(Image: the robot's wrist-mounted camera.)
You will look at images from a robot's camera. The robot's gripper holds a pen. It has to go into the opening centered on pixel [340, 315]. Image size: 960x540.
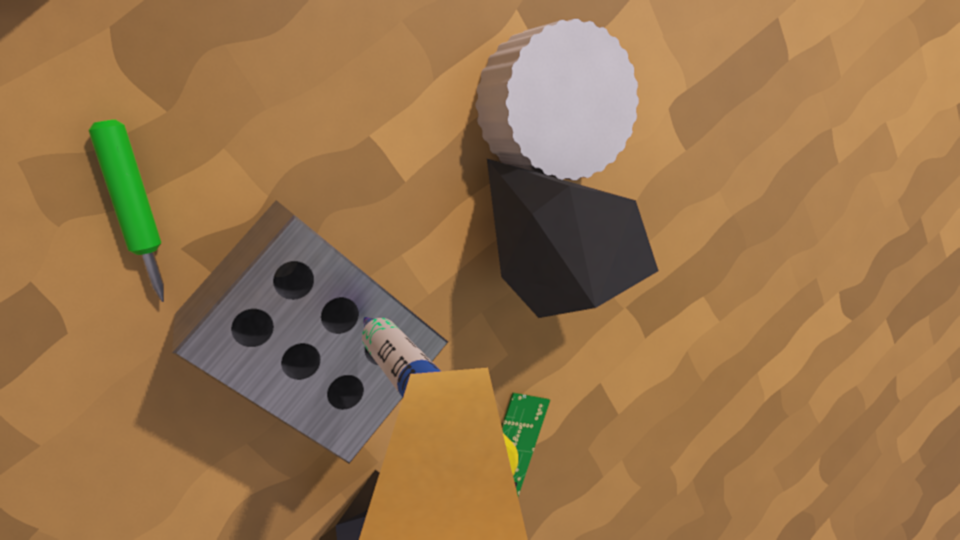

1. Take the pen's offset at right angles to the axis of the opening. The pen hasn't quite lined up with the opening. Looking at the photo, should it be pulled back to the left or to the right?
It should be pulled back to the left.
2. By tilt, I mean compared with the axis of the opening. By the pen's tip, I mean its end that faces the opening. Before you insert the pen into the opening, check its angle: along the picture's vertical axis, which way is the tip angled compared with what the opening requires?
Down
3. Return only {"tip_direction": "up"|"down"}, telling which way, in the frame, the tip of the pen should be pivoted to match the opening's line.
{"tip_direction": "up"}
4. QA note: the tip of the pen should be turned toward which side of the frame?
Left
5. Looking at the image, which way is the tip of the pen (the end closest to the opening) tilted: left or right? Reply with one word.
right
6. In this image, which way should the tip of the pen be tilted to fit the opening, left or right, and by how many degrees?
Left, 2 degrees
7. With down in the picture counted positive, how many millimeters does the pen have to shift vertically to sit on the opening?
-1.5 mm
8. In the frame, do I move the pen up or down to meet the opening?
up
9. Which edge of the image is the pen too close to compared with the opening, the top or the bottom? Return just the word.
bottom
